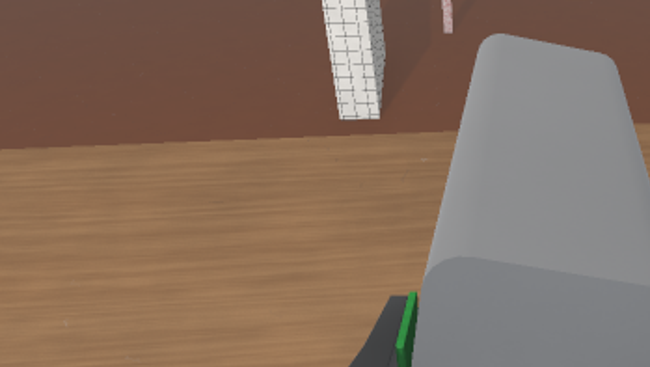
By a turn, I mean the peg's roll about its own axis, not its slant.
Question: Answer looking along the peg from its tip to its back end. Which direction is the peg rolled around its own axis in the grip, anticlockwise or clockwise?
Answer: anticlockwise

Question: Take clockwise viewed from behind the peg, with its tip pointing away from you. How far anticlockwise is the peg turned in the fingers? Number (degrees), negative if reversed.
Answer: -10

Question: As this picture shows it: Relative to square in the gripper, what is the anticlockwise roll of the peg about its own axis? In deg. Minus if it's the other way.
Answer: -10
